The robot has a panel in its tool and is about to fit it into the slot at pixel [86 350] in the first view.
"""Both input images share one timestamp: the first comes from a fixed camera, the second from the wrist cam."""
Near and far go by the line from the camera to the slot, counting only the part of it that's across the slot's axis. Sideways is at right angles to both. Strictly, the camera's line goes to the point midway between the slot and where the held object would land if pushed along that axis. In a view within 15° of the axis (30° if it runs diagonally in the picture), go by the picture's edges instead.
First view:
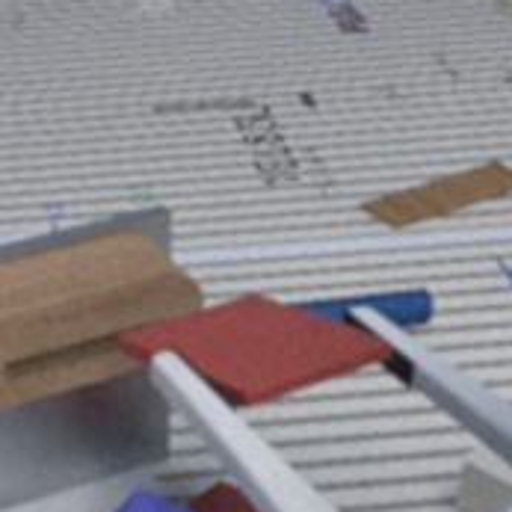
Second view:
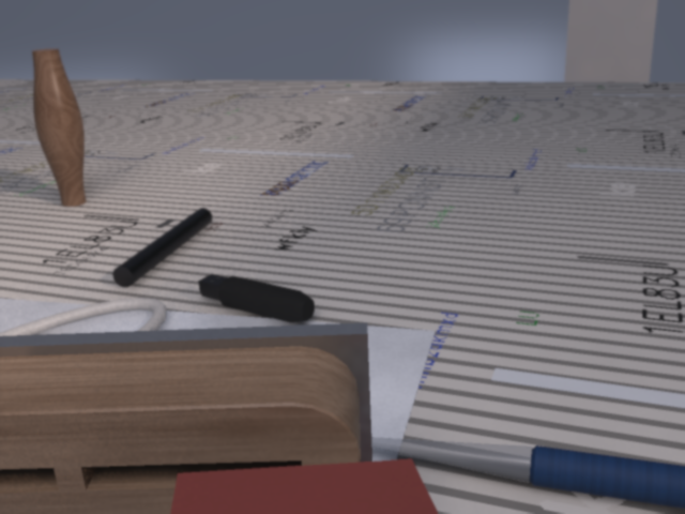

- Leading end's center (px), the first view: [186, 320]
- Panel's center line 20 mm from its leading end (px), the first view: [251, 346]
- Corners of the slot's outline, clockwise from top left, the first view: [3, 363], [165, 318], [165, 338], [5, 383]
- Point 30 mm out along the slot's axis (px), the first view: [157, 425]
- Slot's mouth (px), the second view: [192, 475]
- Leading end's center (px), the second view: [297, 475]
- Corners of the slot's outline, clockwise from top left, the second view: [80, 466], [301, 460], [303, 484], [85, 490]
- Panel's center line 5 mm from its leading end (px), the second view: [299, 492]
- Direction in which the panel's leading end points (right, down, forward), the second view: [-0.12, -0.19, 0.97]
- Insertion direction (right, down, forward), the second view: [0.02, -0.37, 0.93]
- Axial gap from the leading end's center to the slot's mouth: 8.6 mm
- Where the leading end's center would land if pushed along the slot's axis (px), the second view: [300, 440]
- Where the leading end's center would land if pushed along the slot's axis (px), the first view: [165, 301]
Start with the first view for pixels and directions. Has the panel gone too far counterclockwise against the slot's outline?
No
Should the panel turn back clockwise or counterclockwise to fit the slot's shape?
counterclockwise
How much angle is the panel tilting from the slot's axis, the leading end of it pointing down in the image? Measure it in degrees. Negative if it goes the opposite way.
13
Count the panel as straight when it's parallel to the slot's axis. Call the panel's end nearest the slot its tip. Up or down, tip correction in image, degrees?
Up 13°
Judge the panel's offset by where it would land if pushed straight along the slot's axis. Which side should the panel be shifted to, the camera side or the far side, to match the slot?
The camera side, 6.0 mm.
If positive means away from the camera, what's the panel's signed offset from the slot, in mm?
+6.0 mm
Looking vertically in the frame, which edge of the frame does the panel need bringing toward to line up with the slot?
The bottom edge
